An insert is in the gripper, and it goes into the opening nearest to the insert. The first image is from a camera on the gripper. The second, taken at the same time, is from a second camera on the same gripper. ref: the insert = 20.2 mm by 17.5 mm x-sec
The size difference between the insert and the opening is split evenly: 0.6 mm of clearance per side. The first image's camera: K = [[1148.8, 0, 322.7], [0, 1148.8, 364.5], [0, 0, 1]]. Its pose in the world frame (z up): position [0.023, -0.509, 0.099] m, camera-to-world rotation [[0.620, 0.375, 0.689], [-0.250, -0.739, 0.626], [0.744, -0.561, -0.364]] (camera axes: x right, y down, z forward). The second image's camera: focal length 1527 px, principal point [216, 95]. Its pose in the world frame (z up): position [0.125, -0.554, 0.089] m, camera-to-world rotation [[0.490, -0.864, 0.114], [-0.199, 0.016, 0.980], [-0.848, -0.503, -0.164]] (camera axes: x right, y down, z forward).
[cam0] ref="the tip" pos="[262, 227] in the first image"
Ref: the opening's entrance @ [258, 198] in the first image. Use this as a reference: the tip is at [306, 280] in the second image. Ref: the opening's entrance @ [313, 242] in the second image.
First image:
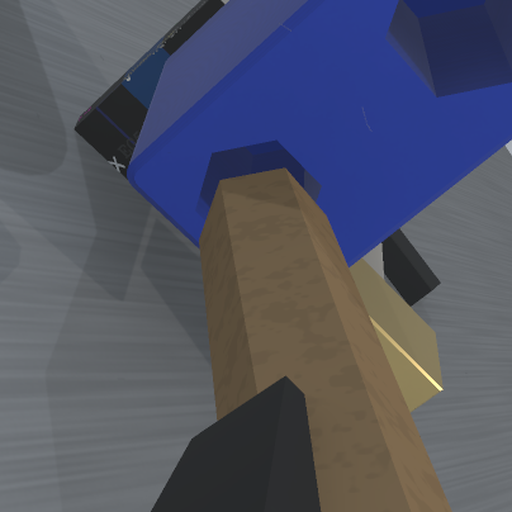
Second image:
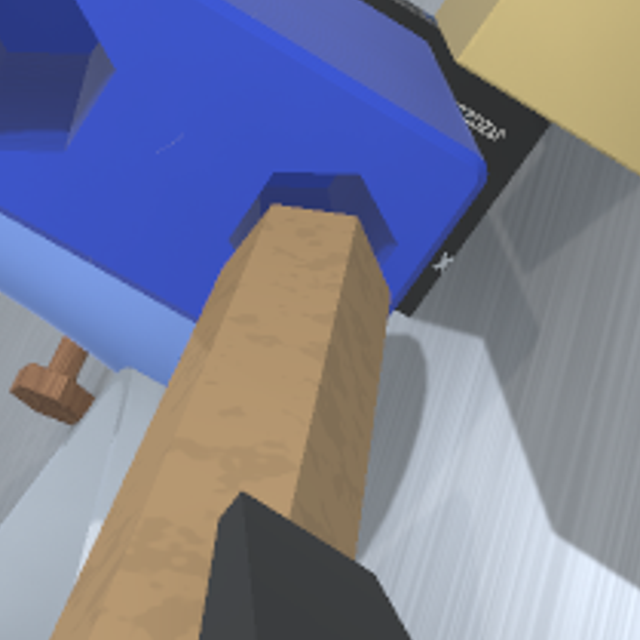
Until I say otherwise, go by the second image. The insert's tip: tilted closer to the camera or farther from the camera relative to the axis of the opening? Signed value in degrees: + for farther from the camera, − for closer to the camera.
7
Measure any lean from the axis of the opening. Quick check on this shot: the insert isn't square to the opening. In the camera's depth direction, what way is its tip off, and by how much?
Away from the camera, 7°
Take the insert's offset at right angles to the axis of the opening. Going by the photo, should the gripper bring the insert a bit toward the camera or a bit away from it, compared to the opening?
A bit away from the camera, 1.2 mm.
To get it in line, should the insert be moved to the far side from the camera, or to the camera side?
To the far side from the camera, 1.2 mm.
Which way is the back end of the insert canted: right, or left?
It's canted left.
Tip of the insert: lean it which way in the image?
Left
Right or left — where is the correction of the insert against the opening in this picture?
Right
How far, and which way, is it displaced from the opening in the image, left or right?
1.5 mm left
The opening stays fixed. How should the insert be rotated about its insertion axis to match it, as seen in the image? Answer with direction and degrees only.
counterclockwise 4 degrees
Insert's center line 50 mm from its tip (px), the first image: [298, 366]
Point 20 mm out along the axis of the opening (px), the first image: [251, 254]
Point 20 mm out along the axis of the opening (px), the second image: [323, 312]
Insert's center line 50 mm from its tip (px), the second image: [248, 473]
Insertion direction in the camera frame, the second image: [0.00, -0.31, 0.95]
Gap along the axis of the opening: 13.6 mm
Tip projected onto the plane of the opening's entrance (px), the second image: [300, 235]
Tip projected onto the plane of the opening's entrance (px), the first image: [266, 191]
